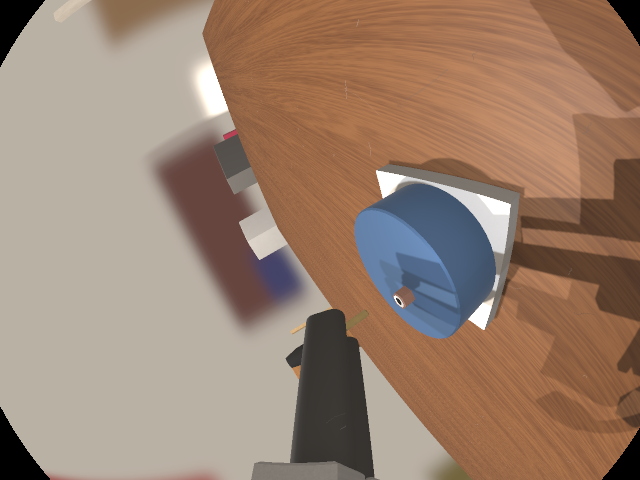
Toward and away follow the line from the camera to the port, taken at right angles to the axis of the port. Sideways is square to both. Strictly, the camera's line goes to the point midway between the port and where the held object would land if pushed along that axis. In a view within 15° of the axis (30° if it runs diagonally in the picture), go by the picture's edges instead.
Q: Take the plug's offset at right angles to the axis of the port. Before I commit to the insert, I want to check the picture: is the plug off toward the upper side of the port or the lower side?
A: It's off toward the upper side in the picture.
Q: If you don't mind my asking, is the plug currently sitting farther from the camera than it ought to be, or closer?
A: farther
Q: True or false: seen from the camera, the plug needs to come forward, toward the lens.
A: True
